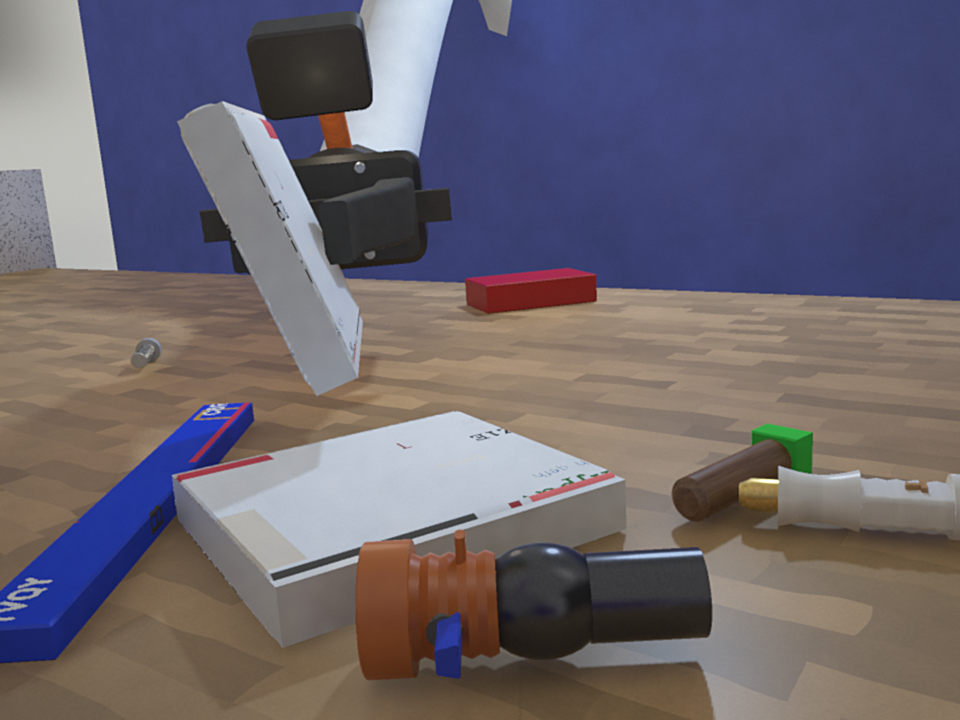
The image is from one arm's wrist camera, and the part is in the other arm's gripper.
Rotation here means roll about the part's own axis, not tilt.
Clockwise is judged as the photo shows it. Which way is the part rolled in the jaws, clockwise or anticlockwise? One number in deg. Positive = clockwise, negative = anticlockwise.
-18.5

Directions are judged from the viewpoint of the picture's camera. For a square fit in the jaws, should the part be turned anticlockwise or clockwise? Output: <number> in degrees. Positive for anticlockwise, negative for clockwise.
-18.5

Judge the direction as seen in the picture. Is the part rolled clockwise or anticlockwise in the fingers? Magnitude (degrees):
Anticlockwise, 18.5 degrees

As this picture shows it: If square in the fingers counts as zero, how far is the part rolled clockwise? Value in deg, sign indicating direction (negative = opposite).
-18.5
